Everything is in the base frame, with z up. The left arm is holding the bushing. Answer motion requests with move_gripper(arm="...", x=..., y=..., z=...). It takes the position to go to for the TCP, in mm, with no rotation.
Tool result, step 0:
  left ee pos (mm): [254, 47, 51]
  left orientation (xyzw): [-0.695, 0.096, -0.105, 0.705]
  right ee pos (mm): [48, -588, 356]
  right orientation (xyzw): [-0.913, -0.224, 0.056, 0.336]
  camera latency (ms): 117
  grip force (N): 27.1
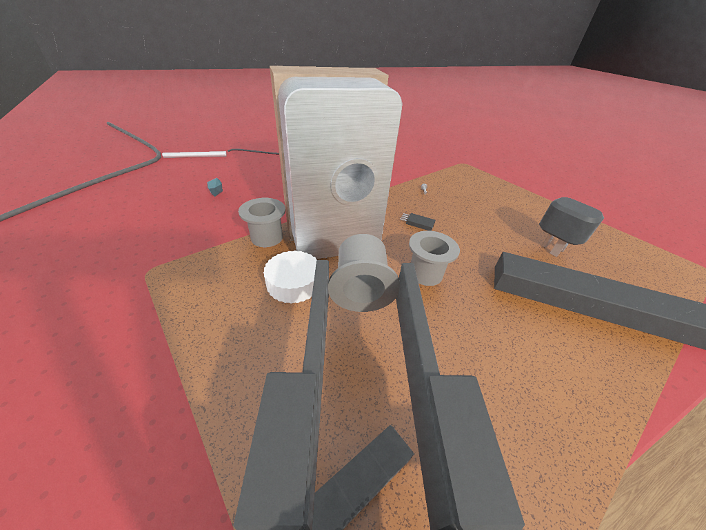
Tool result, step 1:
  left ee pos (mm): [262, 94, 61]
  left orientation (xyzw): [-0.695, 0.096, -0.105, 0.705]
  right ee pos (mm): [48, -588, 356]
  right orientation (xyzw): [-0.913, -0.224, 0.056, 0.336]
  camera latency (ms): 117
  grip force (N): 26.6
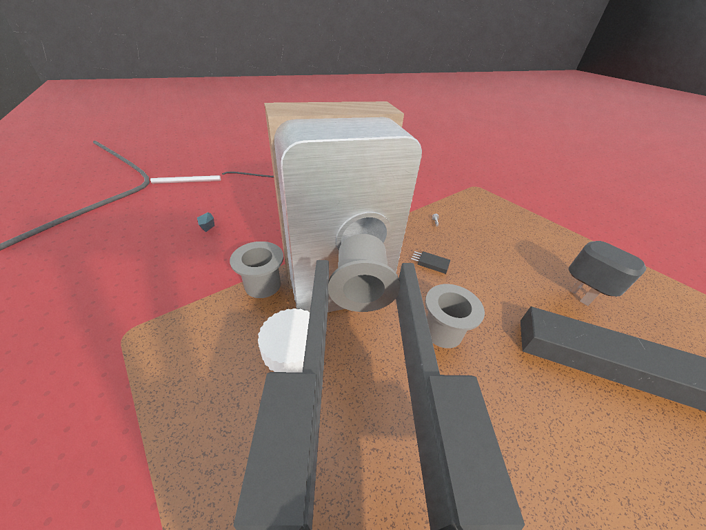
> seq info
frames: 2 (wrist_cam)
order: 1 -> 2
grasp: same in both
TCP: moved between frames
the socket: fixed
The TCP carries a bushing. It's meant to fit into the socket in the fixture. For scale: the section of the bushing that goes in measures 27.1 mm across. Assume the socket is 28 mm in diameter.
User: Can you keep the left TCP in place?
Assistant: move_gripper(arm="left", x=262, y=94, z=61)

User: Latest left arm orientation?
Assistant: [-0.695, 0.096, -0.105, 0.705]
